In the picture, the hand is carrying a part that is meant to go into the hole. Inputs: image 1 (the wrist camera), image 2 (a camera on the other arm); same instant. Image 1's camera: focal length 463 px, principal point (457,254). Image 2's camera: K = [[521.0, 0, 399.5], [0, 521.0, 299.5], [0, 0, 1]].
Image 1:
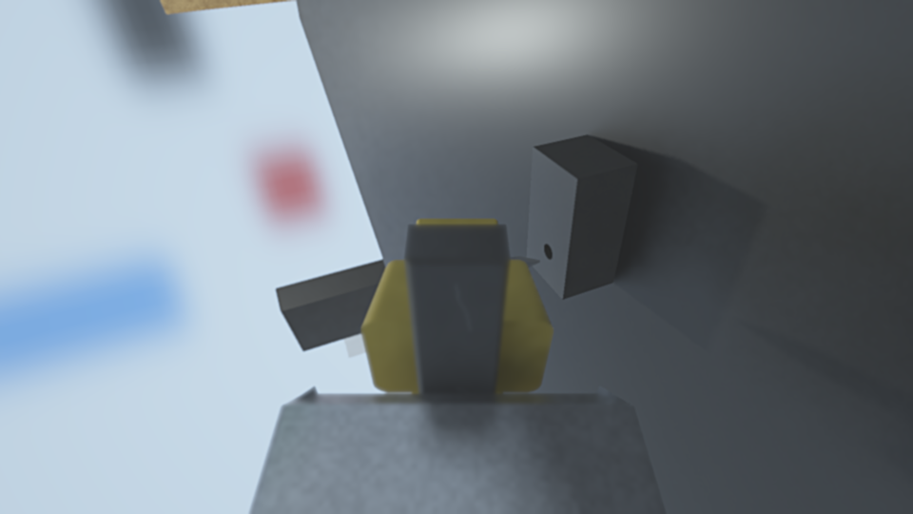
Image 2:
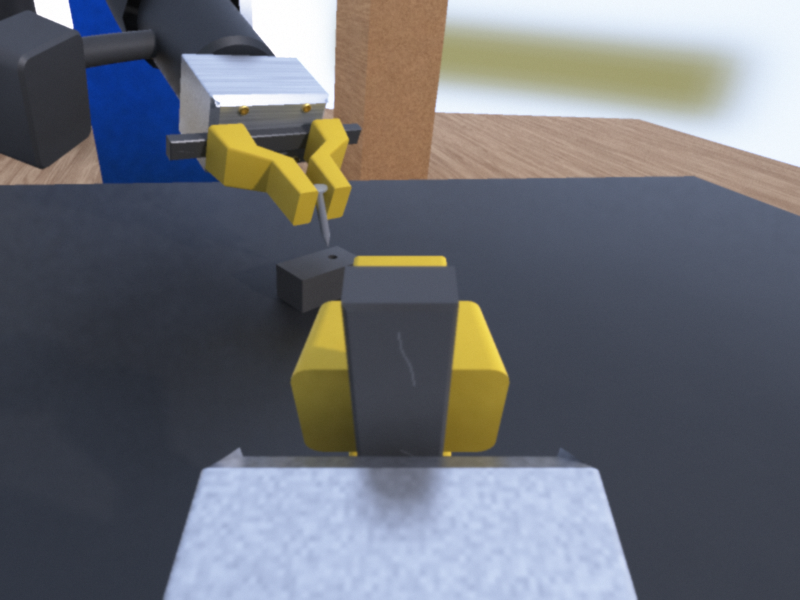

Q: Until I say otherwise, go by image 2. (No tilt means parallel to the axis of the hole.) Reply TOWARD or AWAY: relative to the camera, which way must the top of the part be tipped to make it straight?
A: AWAY
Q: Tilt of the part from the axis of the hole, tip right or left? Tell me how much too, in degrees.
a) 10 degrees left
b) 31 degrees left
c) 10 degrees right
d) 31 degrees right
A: c
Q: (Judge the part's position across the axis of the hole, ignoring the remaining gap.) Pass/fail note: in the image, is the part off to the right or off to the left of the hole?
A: Off to the left
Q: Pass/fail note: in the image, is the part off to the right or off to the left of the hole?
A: Off to the left
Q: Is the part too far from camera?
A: Yes
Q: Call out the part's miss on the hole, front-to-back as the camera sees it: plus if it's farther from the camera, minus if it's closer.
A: +2 mm
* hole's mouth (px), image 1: (548,251)
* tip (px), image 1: (539,261)
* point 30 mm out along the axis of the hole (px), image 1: (450,280)
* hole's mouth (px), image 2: (332,257)
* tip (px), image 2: (327,246)
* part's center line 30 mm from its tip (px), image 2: (317,191)
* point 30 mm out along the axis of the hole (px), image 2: (334,200)
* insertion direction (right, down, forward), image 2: [-0.09, 0.87, 0.49]
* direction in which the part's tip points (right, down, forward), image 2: [0.07, 0.80, 0.59]
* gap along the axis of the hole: 5 mm
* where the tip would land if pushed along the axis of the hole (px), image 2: (327,254)
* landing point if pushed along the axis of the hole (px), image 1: (554,256)
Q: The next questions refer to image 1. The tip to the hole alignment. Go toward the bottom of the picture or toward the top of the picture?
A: up
